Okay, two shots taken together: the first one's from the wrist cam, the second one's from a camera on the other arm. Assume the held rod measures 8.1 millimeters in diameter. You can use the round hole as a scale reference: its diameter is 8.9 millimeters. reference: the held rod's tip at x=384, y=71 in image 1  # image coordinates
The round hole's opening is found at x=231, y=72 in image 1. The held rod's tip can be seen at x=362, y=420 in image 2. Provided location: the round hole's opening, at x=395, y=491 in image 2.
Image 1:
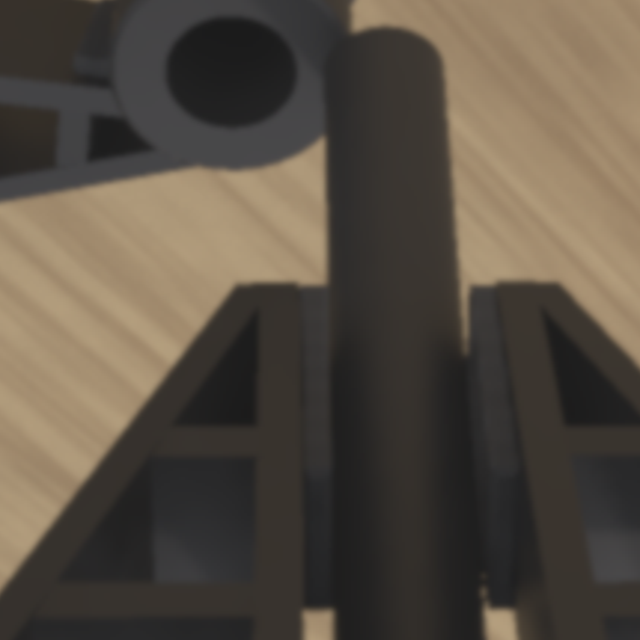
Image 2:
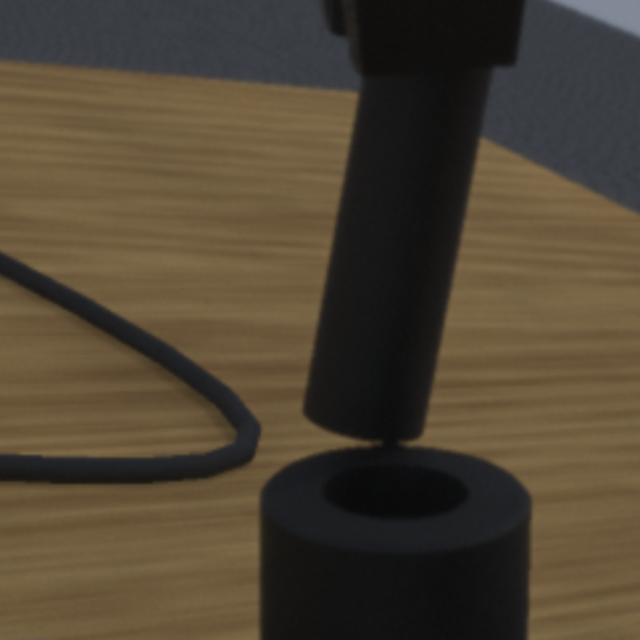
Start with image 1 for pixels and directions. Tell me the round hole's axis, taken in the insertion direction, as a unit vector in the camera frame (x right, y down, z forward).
[0.01, -0.42, 0.91]
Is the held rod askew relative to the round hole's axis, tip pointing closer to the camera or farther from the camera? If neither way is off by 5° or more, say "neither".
Closer
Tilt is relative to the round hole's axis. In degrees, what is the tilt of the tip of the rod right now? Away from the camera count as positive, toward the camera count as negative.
-10°
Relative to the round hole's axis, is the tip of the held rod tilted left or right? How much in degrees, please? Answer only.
0°
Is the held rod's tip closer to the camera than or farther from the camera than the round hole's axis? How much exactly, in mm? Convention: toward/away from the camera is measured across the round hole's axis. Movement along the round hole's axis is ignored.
Closer, 0.5 mm
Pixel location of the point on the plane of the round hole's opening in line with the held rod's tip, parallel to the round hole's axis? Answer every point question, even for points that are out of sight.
x=383, y=64
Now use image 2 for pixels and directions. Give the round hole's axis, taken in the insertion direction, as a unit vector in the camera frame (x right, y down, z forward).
[0.00, 0.97, 0.23]
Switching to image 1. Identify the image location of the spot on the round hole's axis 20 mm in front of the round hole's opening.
x=224, y=255
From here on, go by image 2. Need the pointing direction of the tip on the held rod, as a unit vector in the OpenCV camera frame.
[-0.17, 0.96, 0.21]
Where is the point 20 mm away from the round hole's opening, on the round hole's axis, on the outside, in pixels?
x=399, y=169
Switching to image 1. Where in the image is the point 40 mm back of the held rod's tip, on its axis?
x=406, y=582
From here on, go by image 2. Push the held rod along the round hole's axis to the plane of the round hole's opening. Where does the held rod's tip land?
x=362, y=432
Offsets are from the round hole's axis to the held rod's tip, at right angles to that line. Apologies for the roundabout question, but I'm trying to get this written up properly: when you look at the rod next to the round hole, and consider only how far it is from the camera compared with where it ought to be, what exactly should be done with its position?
Move it closer to the camera
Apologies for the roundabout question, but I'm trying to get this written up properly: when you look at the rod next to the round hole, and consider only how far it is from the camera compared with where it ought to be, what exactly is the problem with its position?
It's too far from the camera
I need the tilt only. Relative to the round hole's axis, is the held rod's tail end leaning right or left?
Right
